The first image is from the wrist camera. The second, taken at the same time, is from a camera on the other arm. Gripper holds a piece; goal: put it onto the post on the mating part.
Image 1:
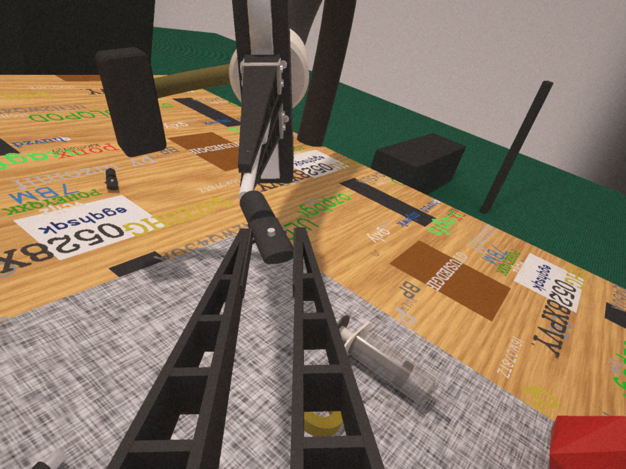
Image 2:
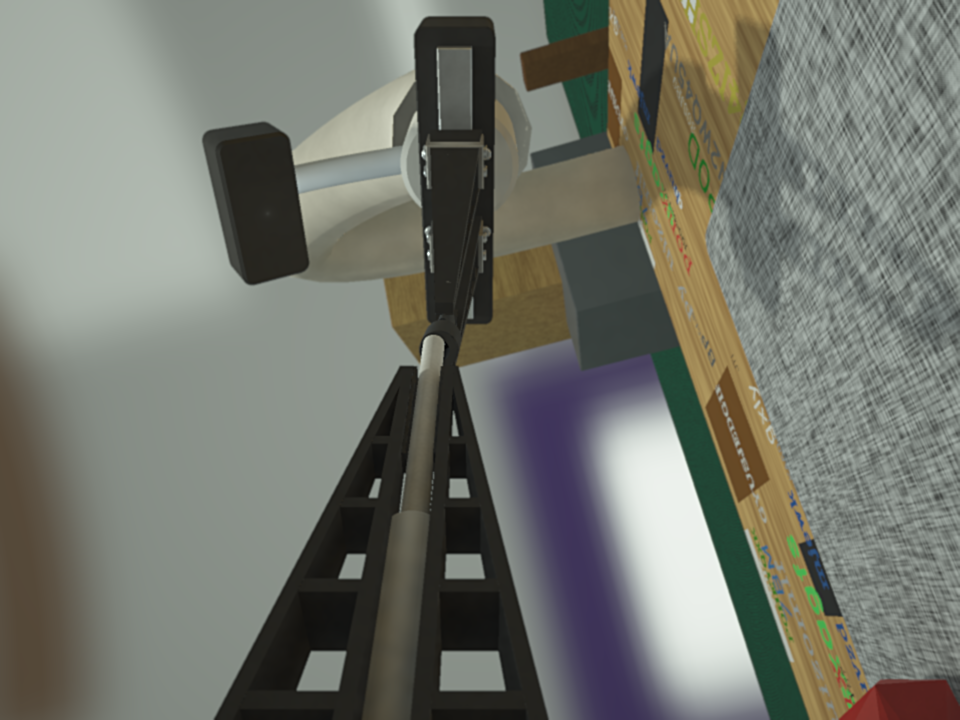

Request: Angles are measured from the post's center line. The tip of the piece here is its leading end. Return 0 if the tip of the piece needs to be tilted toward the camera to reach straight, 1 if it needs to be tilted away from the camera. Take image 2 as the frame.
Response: 1
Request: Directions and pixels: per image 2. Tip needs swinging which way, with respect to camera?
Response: Away from the camera.
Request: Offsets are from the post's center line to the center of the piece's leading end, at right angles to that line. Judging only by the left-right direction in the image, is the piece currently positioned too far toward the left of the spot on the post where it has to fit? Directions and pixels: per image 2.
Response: No
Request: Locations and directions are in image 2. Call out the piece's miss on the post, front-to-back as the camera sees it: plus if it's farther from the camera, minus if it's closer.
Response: +2.7 mm
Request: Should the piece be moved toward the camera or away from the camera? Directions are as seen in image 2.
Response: toward the camera
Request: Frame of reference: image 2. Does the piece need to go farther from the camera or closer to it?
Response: Closer to the camera, by 2.7 mm.
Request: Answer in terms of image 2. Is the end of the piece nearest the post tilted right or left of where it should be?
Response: left
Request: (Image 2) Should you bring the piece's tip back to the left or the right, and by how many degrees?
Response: The right, 3°
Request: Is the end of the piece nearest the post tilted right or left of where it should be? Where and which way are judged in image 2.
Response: left
